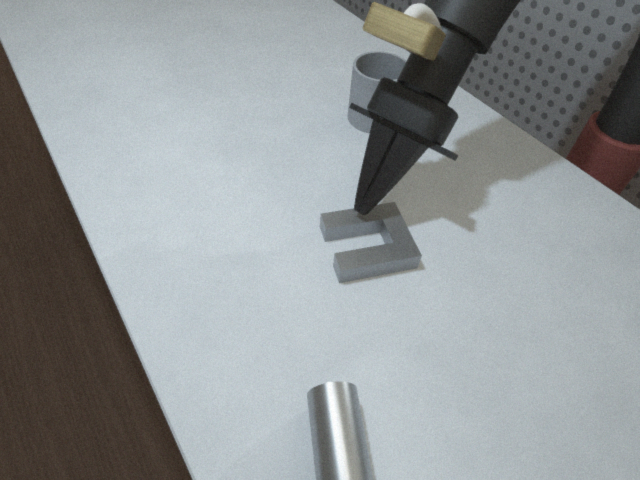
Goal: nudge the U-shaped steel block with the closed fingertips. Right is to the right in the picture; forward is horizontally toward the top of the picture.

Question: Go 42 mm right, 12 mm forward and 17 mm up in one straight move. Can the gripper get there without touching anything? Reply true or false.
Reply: true
